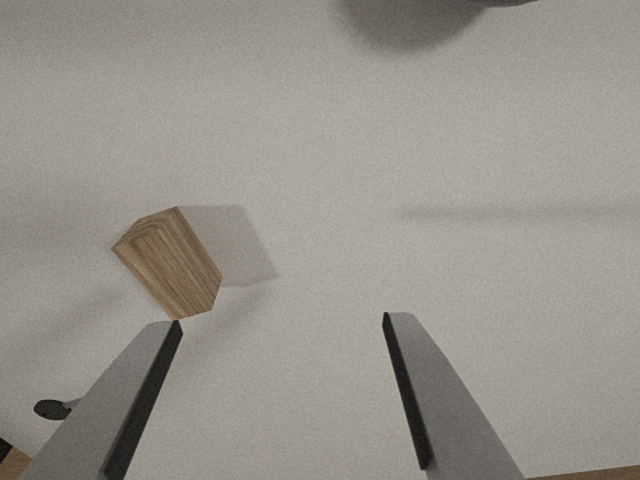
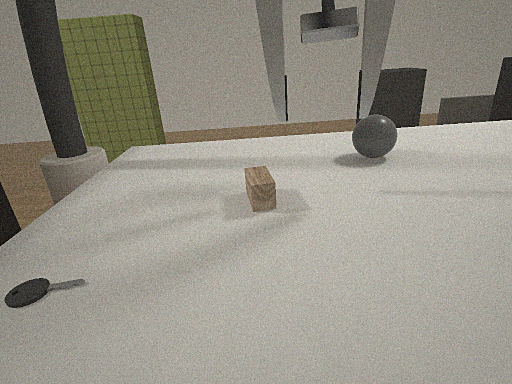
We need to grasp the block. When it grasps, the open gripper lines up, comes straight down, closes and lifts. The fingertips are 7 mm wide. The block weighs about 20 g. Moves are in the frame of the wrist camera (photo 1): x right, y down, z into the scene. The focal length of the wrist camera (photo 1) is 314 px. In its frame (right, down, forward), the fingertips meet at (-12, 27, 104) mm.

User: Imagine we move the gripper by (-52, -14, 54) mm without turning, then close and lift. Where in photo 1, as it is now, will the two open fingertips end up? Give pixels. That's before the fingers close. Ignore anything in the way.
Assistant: (125, 268) and (258, 264)

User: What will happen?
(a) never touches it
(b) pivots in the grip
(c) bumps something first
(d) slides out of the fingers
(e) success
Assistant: e

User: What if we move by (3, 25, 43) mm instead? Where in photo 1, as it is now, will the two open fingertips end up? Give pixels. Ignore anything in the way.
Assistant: (228, 353) and (370, 347)

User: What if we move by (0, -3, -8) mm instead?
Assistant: (169, 323) and (387, 315)
